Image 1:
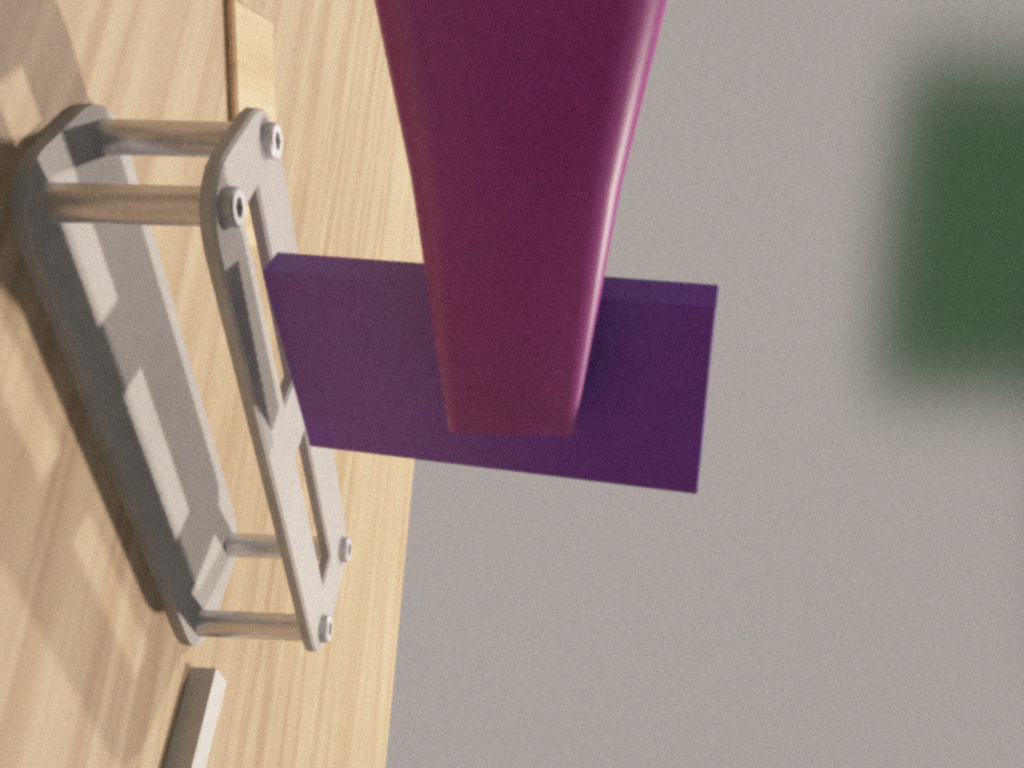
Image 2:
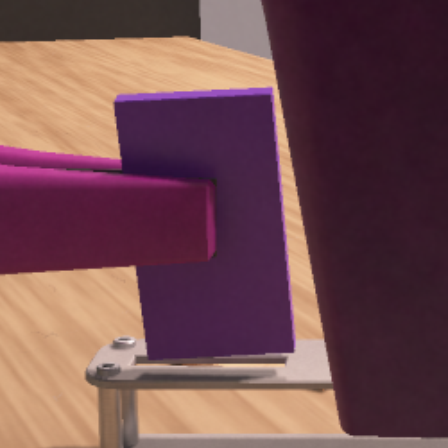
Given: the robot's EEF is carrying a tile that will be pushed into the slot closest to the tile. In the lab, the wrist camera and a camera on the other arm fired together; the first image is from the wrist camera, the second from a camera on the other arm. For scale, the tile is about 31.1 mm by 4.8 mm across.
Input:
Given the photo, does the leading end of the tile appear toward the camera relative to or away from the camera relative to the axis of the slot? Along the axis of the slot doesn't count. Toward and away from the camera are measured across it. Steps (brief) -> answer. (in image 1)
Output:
Image 1: leading end at [293, 355], slot at [272, 302]
Image 2: leading end at [222, 351], slot at [209, 360]
Let g be the gap along the axis, d the offset away from image 1's camera, and s the offset downward in image 1
s ≈ 7.4 mm
In image 1 it looks 3.0 mm out along the axis: 0.96 g + 0.3 d - 0.01 s = 3.0
In image 2 it looks 2.9 mm across the axis (right is positive): 0.7 d + 0.72 s = 2.9
Solving: g = 4.3 mm, d = -3.5 mm
Final answer: toward

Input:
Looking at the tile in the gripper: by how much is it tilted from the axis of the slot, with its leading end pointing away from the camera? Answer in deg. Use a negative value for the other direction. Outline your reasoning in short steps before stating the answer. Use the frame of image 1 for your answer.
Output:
If it were straight, the tile would be seen about 74° from end-on
It's seen about 64° from end-on
Its back end leans 74 - 64 = 10° toward the camera, so its leading end points away from the camera
Final answer: 10

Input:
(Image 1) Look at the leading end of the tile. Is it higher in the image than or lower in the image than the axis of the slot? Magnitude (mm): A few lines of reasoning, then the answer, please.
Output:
Leading end at [293, 355], slot at [272, 302]
Gap along the axis ≈ 4.3 mm
Pushed straight in, it lands at [264, 354]
Its miss has a component of 51.6 px down in the image
Scale that way ≈ 6.95 px/mm
Offset = 51.6 / 6.95 = 7.4 mm
Final answer: lower, 7.4 mm

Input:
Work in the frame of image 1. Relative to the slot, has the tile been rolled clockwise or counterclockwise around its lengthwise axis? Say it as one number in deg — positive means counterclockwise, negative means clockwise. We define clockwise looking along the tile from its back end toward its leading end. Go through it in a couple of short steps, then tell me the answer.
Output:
Across its leading end, its midline runs from [268, 261] to [315, 435]
Matched to the slot, that would run from [268, 261] to [315, 435]
So it's rolled about 0°
Final answer: 0

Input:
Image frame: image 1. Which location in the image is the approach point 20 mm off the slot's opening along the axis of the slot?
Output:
[408, 307]

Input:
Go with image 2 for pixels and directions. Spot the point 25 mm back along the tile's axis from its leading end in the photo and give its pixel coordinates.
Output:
[210, 245]

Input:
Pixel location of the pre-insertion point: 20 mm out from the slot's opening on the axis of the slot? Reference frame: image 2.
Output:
[207, 272]

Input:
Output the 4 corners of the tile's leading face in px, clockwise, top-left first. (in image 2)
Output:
[151, 350], [295, 342], [294, 353], [148, 360]

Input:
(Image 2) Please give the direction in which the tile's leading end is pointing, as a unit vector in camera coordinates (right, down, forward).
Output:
[0.04, 0.92, 0.39]

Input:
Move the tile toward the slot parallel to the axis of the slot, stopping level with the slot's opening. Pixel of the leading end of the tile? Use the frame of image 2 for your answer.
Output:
[222, 370]
